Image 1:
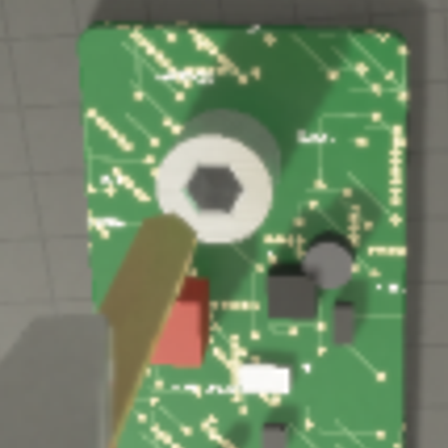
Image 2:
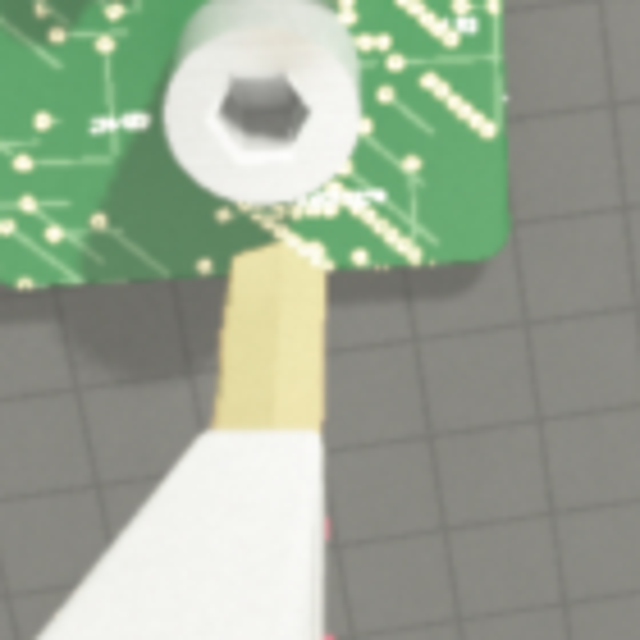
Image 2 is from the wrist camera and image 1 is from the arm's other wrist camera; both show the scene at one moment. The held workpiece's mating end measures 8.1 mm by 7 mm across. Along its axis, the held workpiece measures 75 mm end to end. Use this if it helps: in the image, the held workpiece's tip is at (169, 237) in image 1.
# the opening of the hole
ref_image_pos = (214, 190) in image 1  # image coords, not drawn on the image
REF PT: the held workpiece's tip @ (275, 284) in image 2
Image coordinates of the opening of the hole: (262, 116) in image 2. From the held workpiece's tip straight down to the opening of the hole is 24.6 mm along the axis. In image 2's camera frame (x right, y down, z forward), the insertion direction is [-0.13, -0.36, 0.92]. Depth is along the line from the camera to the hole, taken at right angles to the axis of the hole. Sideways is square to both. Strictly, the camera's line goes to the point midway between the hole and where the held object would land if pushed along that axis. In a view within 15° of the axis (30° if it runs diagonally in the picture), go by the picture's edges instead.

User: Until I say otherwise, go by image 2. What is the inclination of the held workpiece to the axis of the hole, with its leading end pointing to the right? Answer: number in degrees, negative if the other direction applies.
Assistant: 0
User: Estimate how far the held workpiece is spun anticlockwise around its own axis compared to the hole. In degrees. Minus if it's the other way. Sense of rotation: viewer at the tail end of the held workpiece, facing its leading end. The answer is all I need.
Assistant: 16
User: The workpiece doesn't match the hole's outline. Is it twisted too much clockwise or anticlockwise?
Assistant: anticlockwise
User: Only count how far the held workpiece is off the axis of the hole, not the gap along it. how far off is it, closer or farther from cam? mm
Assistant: farther, 4 mm
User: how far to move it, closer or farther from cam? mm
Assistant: closer, 4 mm
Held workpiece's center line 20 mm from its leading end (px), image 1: (135, 312)
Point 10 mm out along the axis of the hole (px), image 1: (201, 219)
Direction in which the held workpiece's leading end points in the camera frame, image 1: [0.08, -0.33, 0.94]
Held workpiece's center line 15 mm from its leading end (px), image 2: (269, 378)
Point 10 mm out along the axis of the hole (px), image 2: (258, 163)
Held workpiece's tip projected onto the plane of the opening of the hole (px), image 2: (283, 157)
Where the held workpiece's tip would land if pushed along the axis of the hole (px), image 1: (202, 163)
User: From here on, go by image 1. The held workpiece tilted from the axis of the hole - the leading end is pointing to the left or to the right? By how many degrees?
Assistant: 0°
